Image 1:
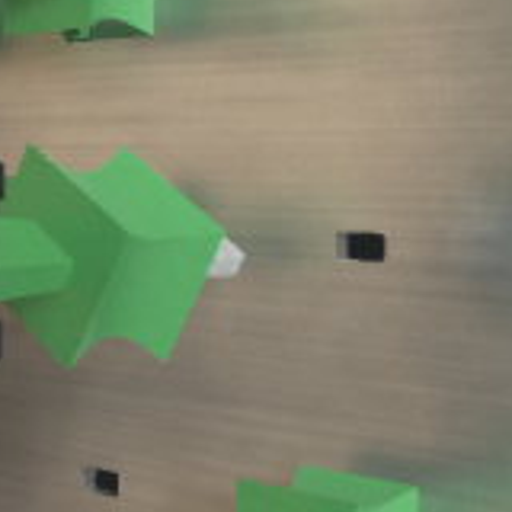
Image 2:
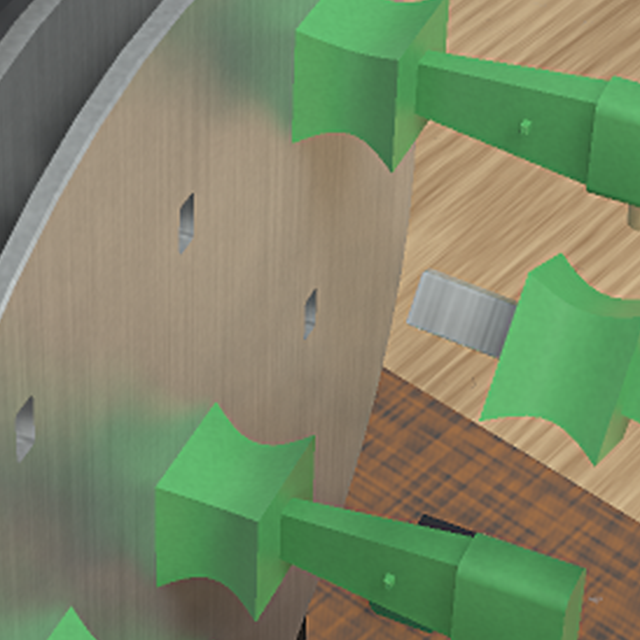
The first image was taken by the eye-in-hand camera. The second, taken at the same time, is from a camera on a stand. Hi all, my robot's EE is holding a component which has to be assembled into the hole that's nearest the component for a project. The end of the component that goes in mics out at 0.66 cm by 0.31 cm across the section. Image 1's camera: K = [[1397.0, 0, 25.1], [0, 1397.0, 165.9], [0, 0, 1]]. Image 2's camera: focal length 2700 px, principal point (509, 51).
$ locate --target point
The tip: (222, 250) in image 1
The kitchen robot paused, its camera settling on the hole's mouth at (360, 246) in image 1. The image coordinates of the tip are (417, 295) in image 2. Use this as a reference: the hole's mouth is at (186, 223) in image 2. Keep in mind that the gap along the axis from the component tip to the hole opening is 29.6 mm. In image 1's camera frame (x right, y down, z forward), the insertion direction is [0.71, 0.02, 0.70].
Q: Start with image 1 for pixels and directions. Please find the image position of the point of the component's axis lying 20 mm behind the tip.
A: (96, 253)
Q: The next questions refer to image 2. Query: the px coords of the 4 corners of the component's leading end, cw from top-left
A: (422, 270), (429, 267), (412, 320), (405, 324)
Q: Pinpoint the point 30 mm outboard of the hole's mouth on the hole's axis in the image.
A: (421, 297)
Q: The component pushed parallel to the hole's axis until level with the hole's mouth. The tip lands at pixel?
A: (186, 223)
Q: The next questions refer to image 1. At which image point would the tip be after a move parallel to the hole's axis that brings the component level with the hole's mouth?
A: (361, 245)
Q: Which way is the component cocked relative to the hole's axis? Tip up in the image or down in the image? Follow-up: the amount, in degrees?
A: 0.4 degrees down
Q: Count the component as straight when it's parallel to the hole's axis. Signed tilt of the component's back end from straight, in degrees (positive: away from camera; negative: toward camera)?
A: +4.7°
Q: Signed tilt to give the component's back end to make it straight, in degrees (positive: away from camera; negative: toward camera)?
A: -4.7°
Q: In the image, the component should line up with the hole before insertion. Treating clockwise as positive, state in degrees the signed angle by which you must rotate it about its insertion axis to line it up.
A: -30.4°
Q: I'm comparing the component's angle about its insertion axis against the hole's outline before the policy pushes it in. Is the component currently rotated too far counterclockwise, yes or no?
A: No.
